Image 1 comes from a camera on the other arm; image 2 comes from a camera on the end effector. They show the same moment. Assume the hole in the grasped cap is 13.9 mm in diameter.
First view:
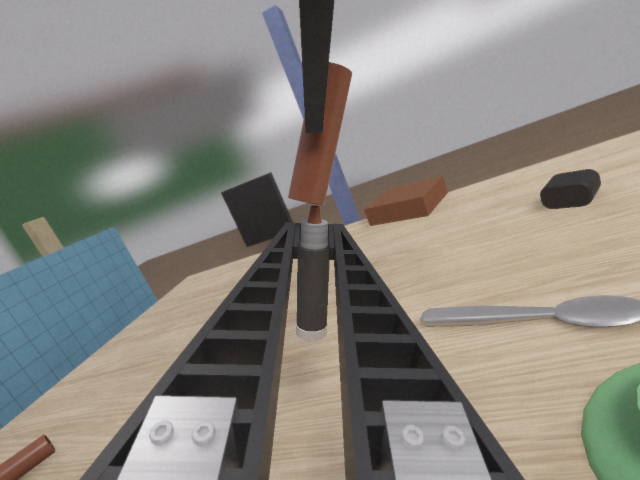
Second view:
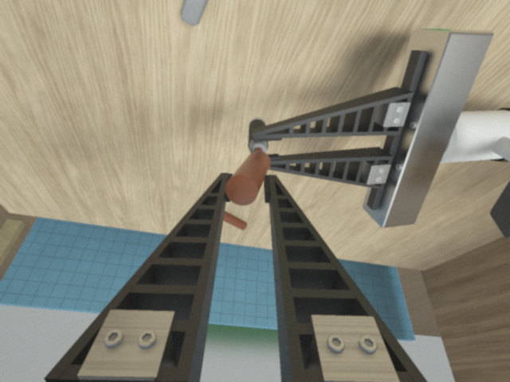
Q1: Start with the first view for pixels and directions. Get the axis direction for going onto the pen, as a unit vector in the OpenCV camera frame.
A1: [-0.03, 0.95, 0.31]
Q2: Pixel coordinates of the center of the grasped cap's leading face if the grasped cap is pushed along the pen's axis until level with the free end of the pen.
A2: [305, 206]
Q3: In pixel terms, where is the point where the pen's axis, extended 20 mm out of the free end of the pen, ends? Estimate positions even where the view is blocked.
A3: [316, 160]
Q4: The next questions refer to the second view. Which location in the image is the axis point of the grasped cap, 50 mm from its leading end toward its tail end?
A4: [244, 186]
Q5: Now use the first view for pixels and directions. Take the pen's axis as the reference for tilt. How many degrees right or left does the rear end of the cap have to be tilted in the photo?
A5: 11° left.
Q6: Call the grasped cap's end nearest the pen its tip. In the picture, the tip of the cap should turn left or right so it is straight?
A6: right
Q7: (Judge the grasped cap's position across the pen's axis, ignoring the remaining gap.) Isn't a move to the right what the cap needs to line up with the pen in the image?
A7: Yes
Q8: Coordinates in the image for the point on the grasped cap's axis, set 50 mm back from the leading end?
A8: [330, 85]
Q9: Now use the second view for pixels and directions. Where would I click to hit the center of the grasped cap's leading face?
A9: [258, 162]
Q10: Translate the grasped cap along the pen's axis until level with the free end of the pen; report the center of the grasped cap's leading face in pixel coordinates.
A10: [258, 161]
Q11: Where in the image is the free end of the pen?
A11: [258, 155]
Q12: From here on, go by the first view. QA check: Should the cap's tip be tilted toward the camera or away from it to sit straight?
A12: The tip should be tilted 10° away from the camera.
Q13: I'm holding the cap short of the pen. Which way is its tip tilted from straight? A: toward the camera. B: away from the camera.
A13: A
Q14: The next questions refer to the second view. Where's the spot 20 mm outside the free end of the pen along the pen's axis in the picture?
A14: [258, 168]
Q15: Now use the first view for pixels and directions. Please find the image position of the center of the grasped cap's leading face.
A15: [305, 201]
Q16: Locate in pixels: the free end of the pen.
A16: [315, 206]
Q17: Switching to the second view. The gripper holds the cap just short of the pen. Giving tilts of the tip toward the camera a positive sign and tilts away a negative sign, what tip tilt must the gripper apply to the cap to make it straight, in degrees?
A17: +11°
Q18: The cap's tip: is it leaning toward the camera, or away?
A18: away
